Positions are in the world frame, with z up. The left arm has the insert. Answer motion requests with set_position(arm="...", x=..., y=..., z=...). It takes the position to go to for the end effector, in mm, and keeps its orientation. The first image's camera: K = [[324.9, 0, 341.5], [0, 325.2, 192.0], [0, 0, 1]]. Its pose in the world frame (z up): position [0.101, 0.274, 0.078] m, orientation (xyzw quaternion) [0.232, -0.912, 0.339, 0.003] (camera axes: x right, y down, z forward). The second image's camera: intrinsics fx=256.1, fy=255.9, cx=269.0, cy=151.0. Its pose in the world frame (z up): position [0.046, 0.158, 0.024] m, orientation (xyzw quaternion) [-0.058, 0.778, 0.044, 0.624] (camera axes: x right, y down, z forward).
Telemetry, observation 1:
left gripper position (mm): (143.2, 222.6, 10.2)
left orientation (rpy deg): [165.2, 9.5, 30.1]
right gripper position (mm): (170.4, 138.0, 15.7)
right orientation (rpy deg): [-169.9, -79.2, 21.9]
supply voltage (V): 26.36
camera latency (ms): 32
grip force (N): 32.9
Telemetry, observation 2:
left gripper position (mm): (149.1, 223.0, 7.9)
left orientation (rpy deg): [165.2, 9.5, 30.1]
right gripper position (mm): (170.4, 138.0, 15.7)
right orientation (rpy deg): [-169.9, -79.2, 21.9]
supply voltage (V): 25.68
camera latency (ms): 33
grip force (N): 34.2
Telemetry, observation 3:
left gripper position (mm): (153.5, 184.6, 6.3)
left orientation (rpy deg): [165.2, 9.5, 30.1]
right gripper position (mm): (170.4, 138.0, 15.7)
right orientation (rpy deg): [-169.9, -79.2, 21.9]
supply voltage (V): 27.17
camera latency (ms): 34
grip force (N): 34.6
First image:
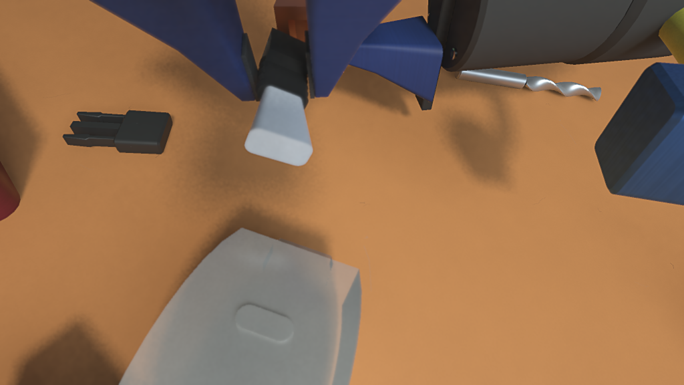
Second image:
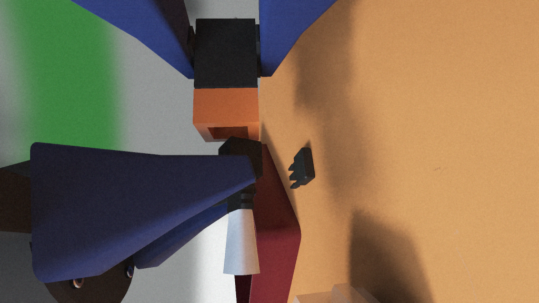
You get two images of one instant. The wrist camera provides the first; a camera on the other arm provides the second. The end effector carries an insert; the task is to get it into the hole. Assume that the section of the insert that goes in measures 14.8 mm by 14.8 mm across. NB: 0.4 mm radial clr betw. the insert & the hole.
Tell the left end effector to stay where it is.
set_position(arm="left", x=153.5, y=184.6, z=6.3)
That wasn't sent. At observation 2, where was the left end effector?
(149.1, 223.0, 7.9)
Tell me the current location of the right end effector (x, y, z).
(170.4, 138.0, 15.7)
